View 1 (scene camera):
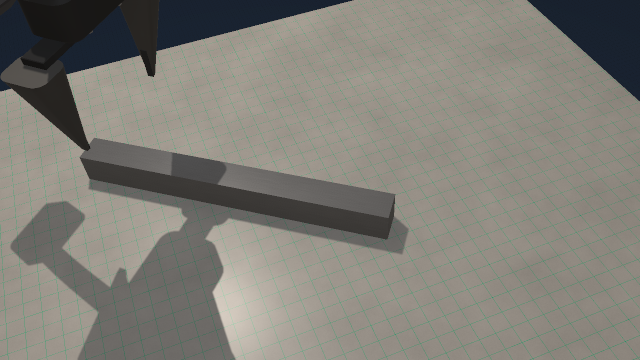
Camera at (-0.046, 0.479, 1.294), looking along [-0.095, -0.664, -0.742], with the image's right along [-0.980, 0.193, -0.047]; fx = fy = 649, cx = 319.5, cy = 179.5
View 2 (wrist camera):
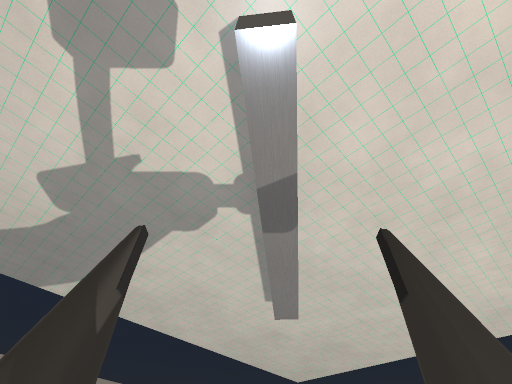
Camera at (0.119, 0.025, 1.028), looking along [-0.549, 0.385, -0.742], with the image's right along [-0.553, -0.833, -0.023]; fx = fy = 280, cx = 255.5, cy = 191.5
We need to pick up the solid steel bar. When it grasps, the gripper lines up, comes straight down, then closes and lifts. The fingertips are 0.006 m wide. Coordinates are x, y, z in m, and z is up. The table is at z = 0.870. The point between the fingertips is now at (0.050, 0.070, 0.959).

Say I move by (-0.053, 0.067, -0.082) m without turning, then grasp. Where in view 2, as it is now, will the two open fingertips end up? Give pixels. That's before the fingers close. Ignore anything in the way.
(172, 215) and (282, 217)

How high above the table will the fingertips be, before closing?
0.006 m

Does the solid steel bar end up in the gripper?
No.

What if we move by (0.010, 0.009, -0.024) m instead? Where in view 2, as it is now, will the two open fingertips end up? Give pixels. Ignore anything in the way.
(132, 183) and (333, 185)

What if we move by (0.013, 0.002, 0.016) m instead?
(94, 246) and (373, 250)

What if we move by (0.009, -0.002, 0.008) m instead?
(123, 231) and (383, 235)

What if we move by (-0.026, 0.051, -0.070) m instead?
(156, 197) and (284, 199)

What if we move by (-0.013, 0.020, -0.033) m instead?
(159, 208) and (328, 210)

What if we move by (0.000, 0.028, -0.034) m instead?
(130, 197) and (302, 199)

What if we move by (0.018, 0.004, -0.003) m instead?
(105, 199) and (348, 202)

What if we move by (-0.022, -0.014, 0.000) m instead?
(210, 247) and (429, 250)
